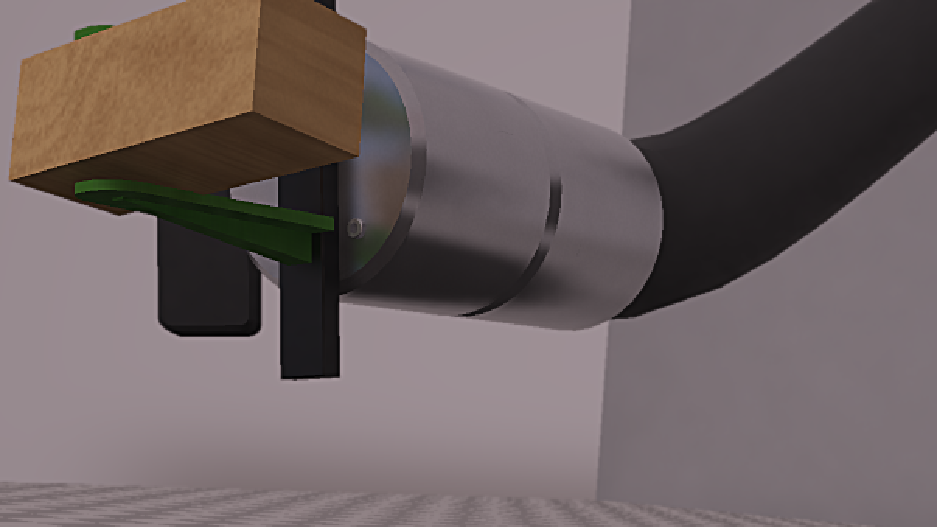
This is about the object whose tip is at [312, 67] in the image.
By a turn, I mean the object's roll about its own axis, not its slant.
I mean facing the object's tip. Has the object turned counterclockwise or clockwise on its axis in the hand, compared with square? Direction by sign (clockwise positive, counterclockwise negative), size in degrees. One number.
8

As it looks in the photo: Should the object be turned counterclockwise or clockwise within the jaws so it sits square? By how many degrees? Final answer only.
8 degrees counterclockwise
